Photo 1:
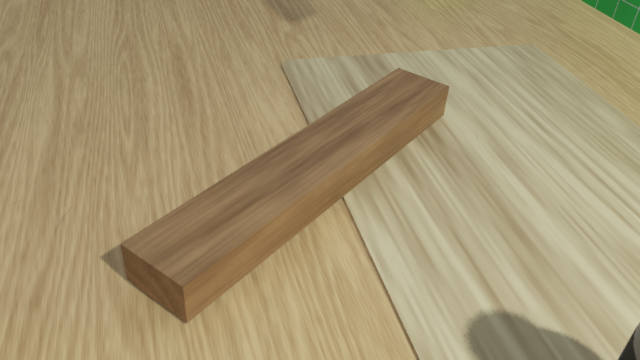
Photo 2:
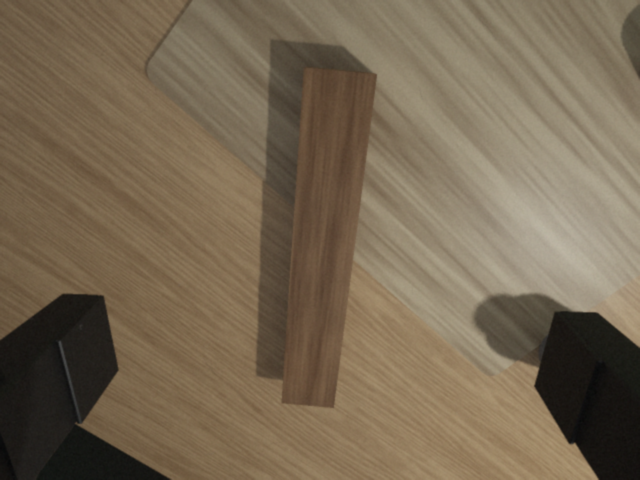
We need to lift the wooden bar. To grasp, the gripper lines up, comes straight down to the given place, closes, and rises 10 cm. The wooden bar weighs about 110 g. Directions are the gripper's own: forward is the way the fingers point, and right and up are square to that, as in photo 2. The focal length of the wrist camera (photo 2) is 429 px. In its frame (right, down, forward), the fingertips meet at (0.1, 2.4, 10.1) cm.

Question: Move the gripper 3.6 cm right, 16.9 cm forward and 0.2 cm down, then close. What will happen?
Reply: A finger hits the wooden bar on the way in.
